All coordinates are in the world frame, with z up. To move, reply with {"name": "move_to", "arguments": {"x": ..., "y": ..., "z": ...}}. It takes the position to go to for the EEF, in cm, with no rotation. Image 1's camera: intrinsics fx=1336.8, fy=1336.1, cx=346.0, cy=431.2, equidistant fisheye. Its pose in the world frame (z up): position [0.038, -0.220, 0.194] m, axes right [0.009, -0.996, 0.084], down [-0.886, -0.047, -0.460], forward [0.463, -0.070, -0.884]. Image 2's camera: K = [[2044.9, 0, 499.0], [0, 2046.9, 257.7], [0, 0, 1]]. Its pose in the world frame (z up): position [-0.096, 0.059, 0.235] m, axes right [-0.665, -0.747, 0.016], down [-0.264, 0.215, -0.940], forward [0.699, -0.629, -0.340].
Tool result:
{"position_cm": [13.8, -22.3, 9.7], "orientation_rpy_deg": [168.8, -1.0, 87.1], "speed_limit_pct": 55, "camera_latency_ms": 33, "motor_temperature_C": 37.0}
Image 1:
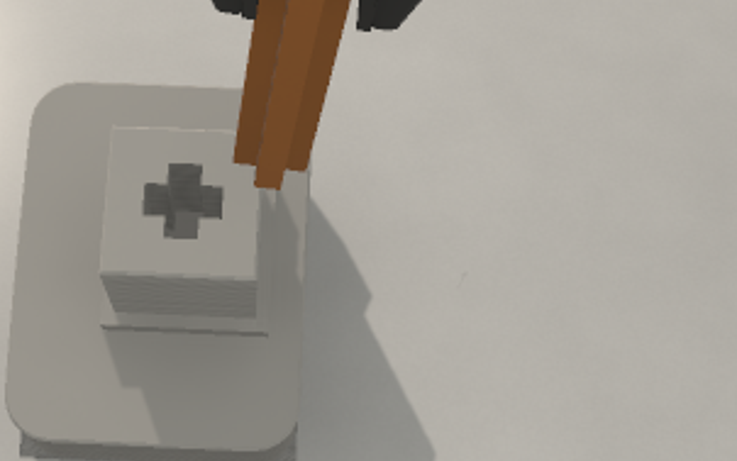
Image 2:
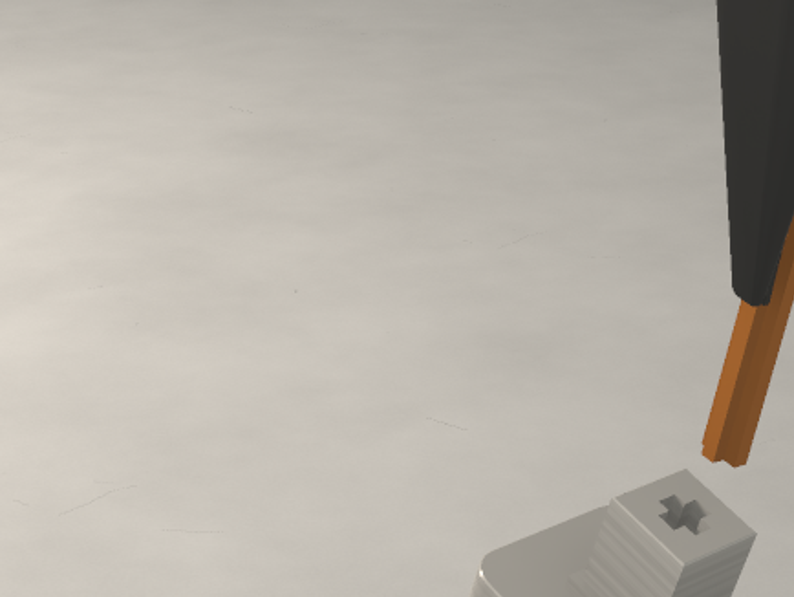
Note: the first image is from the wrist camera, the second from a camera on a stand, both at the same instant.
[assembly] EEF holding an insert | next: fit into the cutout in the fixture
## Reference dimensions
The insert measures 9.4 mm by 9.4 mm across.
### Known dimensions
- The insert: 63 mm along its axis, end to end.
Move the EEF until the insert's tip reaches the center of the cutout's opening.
{"name": "move_to", "arguments": {"x": 13.7, "y": -21.2, "z": 8.8}}
